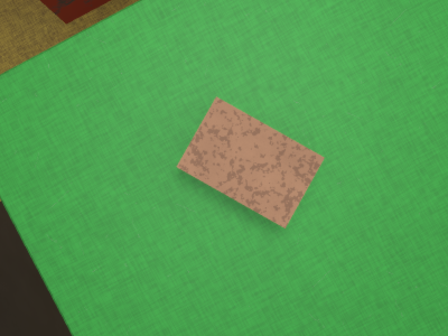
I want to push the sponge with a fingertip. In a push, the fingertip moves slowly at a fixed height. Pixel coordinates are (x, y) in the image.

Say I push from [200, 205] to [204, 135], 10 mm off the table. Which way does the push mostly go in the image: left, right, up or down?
up

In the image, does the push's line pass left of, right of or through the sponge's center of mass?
Left of it

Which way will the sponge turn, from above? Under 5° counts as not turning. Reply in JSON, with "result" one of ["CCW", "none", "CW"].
{"result": "CW"}
